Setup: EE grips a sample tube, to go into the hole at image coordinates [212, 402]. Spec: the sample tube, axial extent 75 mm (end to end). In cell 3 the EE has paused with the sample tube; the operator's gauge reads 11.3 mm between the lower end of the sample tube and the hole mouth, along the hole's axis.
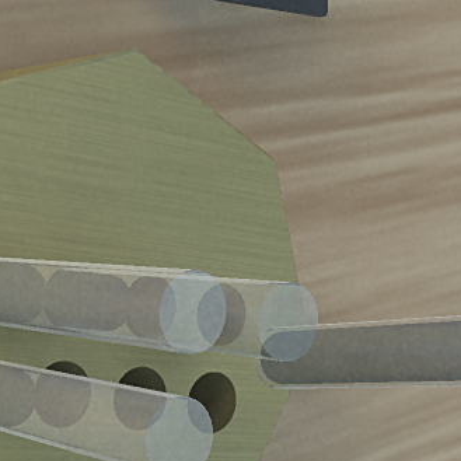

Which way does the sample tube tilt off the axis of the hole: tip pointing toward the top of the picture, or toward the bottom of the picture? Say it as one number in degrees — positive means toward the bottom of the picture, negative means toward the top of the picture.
8
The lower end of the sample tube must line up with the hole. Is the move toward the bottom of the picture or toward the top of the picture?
Down
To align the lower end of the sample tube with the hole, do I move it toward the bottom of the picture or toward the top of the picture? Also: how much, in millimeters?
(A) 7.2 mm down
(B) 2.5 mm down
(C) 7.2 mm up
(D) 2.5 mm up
A
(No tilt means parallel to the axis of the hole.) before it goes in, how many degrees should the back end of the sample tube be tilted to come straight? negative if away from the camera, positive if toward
+6°
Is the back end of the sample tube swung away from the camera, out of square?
Yes
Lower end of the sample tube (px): [271, 358]
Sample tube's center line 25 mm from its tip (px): [430, 351]
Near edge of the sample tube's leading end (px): [252, 354]
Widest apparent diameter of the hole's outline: 62 px
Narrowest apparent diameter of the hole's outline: 48 px
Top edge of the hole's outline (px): [217, 372]
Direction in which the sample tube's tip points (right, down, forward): [-0.68, 0.02, 0.74]
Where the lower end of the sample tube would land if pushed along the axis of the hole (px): [218, 350]
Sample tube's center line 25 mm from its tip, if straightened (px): [413, 378]
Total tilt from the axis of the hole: 10 degrees
